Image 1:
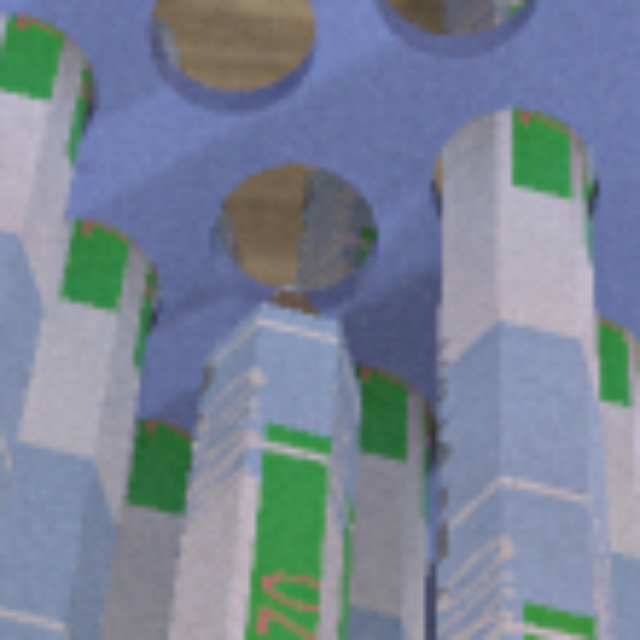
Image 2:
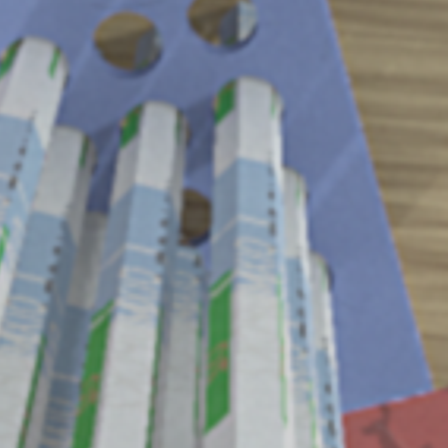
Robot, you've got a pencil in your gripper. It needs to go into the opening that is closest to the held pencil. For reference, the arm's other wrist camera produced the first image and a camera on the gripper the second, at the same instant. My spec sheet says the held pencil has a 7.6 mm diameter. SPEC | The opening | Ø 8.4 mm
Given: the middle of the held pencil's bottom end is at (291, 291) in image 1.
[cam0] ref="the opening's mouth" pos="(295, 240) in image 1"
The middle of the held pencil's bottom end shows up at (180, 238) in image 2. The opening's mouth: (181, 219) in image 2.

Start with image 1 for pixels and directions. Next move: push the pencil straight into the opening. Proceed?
Yes. It's lined up and straight, so slide it straight in.
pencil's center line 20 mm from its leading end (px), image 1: (273, 474)
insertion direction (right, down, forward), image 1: [0.01, -0.32, 0.95]
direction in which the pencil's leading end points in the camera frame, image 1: [0.01, -0.32, 0.95]
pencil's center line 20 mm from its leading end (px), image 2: (175, 314)
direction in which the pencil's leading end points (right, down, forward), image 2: [-0.01, -0.32, 0.95]
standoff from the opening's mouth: 5.8 mm
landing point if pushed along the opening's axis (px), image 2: (181, 218)
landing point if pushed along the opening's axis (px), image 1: (295, 243)
